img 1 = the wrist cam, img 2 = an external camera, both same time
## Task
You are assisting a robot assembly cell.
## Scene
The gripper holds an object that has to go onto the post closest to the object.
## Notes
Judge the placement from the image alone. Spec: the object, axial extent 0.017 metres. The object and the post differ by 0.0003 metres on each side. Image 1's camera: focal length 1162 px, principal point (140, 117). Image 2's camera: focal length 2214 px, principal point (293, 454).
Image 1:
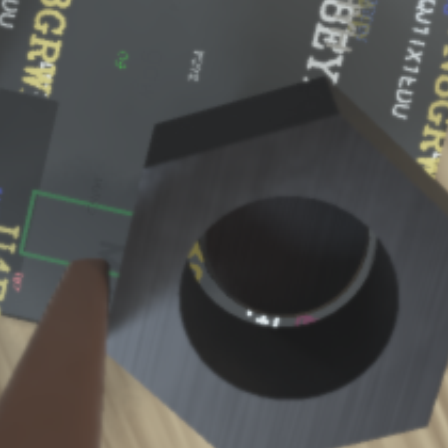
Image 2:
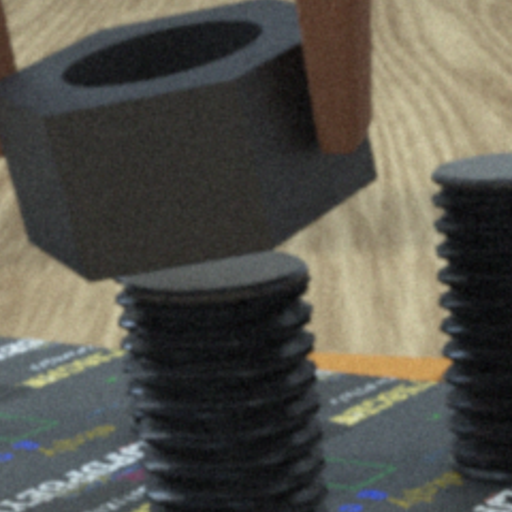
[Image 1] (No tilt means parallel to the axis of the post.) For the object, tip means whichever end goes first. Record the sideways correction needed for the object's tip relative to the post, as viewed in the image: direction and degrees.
Left, 4°

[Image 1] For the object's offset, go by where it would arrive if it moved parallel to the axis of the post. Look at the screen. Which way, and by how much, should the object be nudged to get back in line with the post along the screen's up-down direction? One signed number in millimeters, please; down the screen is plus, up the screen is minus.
+0.7 mm

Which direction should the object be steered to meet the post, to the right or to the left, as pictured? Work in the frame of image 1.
It should be steered to the right.

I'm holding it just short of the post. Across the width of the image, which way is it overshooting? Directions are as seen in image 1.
To the left.

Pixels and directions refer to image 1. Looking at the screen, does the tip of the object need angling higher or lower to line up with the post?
Lower

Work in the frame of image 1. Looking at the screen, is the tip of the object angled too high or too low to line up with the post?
Too high

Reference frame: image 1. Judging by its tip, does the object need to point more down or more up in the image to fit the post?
down
